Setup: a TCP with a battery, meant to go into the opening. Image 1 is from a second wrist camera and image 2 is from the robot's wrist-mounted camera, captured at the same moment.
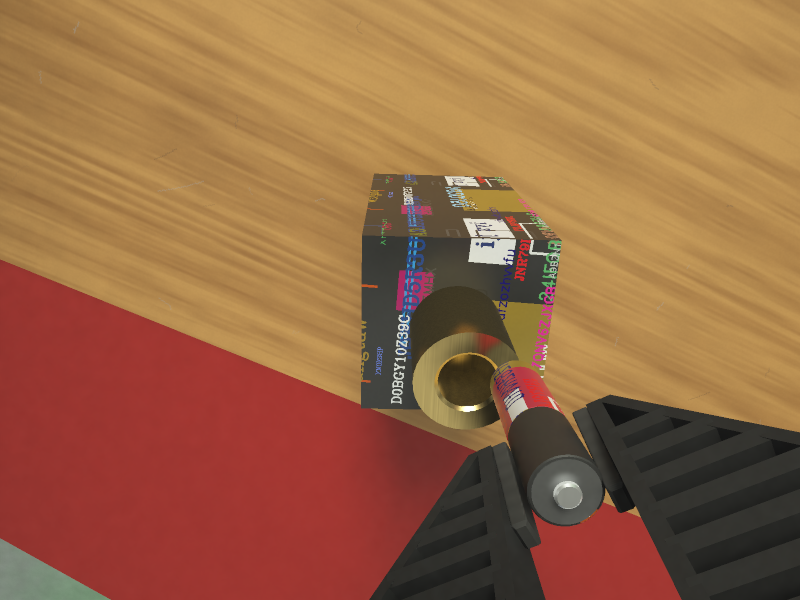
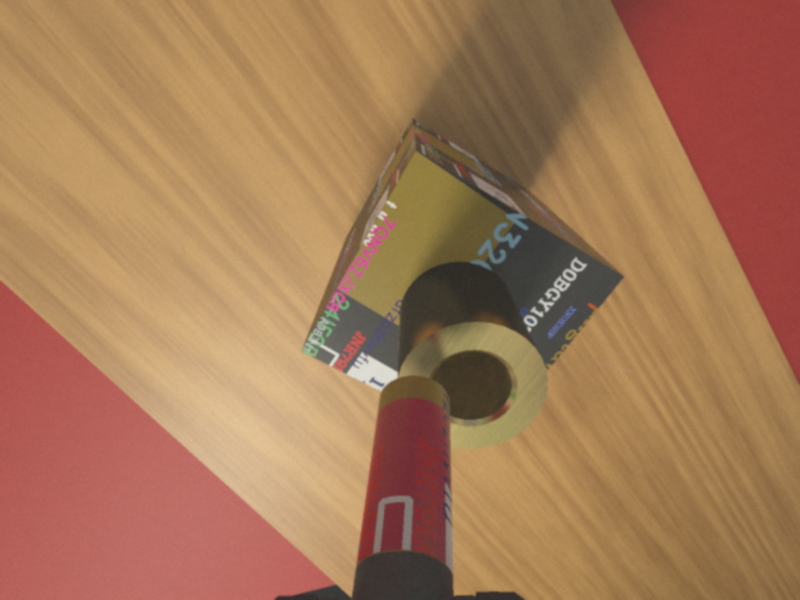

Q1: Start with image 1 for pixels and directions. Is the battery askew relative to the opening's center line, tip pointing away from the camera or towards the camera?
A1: away
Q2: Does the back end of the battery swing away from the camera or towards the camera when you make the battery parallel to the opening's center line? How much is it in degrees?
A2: away, 11°
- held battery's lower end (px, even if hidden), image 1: (515, 384)
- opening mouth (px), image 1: (467, 382)
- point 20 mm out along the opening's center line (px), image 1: (480, 436)
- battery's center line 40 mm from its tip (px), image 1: (559, 478)
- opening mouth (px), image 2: (472, 389)
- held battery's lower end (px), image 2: (414, 399)
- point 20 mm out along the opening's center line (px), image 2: (490, 479)
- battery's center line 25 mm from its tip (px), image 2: (404, 567)
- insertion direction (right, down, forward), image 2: [0.01, -0.40, 0.92]
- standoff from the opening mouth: 6 mm
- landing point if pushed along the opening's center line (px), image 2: (414, 379)
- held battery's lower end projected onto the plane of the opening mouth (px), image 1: (510, 370)
